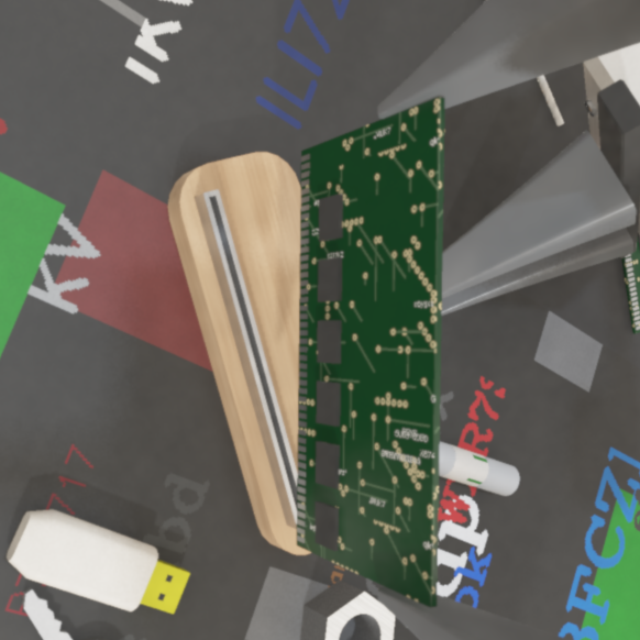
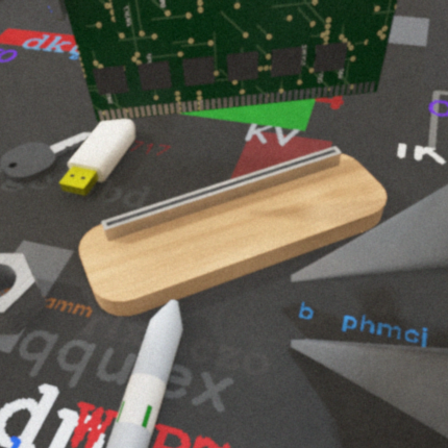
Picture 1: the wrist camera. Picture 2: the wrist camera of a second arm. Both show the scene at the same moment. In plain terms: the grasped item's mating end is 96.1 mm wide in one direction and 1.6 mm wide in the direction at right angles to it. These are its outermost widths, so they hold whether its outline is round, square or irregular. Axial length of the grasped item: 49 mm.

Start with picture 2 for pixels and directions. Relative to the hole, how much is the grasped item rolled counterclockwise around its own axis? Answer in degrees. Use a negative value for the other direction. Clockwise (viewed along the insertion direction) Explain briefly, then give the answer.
Across its leading end, its midline runs from (104, 120) to (369, 92)
Matched to the hole, that would run from (109, 144) to (351, 71)
So it's rolled about 18° clockwise
=> -18
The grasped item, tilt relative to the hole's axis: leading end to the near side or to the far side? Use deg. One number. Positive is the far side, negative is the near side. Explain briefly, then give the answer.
Leading end at (236, 106)
30 mm back along its center line: (235, 11)
If it were straight, that would be at (236, 11)
The difference has a component of 0.3 px to the far side
At about 1.54 px/mm, that's 0.3 / 1.54 = 0.2 mm
Its back end leans asin(0.2 / 30) = 0° that way
=> 0
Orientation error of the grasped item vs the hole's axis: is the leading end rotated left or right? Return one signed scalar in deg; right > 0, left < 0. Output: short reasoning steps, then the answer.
Leading end at (236, 106)
30 mm back along its center line: (235, 11)
If it were straight, that would be at (236, 11)
The difference has a component of 1.3 px left
At about 3.42 px/mm, that's 1.3 / 3.42 = 0.4 mm
Its back end leans asin(0.4 / 30) = 1° that way, so its leading end points right
=> 1
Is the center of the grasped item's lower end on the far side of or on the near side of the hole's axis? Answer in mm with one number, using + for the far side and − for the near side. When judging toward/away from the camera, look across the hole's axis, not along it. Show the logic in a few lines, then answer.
Picture 2: leading end at (236, 106), hole at (226, 185)
Picture 1: leading end at (301, 349), hole at (259, 365)
Let g be the gap along the axis, d the offset away from picture 2's camera, and s the offset to the right in picture 2
s ≈ 4.1 mm
In picture 2 it looks 26.2 mm out along the axis: 0.77 g + 0.64 d - 0.01 s = 26.2
In picture 1 it looks 10.0 mm out along the axis: 0.49 g - 0.87 d + 0.05 s = 10.0
Solving: g = 29.6 mm, d = 5.4 mm
=> 5.4
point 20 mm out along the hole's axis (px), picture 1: (297, 367)
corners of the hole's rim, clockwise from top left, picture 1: (211, 204), (217, 202), (304, 514), (298, 517)
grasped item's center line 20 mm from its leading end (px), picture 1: (348, 350)
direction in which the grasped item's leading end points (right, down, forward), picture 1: [-0.47, -0.02, 0.88]
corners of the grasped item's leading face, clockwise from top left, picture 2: (104, 119), (368, 90), (369, 93), (104, 121)
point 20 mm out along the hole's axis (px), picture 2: (225, 140)
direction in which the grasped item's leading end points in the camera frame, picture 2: [0.06, 0.59, 0.80]
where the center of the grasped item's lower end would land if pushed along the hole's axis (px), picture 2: (237, 176)
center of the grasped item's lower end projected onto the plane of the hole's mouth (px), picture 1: (244, 348)
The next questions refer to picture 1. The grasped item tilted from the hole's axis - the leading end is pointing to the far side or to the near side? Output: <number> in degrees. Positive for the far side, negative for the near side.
0
